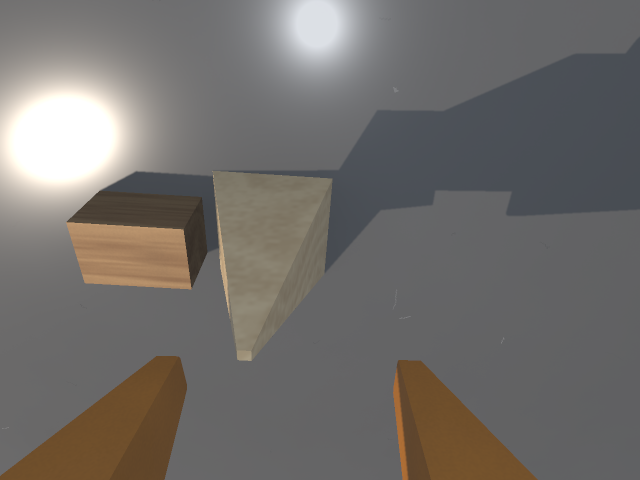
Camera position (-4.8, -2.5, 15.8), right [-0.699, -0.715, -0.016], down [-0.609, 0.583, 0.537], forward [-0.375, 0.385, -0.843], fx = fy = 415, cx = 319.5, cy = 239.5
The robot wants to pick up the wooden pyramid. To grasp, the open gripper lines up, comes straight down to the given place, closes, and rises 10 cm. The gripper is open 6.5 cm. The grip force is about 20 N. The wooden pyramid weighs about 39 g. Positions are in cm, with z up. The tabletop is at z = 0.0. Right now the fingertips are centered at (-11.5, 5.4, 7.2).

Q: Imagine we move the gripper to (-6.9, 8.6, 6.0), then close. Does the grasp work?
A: No.

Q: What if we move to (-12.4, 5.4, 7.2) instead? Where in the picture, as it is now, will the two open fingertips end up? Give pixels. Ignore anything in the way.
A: (209, 386) and (415, 390)

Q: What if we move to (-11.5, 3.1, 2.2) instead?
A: (256, 239) and (424, 241)

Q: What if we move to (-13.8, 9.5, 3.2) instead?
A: (199, 366) and (344, 368)

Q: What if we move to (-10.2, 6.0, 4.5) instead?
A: (169, 298) and (351, 301)

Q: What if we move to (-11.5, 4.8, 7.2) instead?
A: (196, 361) and (412, 365)

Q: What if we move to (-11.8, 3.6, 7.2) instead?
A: (229, 349) and (451, 353)
